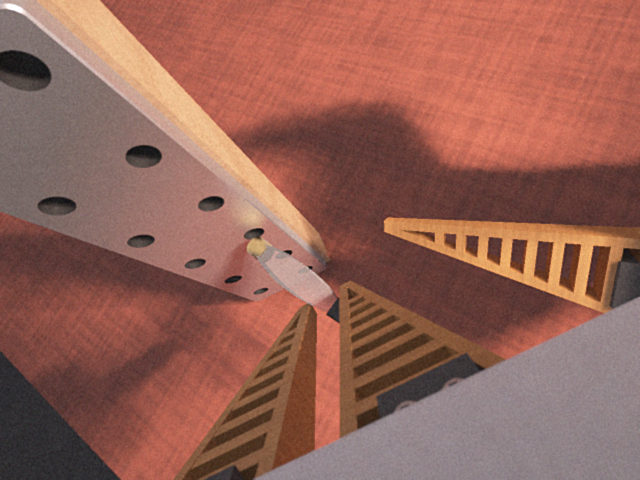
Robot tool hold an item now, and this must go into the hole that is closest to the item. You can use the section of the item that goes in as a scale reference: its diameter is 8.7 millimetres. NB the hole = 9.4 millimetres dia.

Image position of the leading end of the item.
(254, 244)
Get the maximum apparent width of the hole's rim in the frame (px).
22
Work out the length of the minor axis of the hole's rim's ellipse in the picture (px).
10
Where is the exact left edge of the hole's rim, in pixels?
(243, 237)
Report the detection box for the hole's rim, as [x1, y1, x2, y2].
[243, 227, 264, 239]
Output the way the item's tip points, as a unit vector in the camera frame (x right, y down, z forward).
[-0.74, -0.51, 0.43]
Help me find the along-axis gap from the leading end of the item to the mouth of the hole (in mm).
4.8
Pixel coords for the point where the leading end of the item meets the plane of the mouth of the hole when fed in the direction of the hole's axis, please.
(251, 235)
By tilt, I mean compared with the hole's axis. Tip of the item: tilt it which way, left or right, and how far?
28° to the right
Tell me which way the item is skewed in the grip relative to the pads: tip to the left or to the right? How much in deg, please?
27° left
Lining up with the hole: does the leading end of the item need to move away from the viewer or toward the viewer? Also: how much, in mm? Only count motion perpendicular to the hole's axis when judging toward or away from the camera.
0.4 mm toward
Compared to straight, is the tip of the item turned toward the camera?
No
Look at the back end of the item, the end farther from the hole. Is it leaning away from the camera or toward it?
Toward it
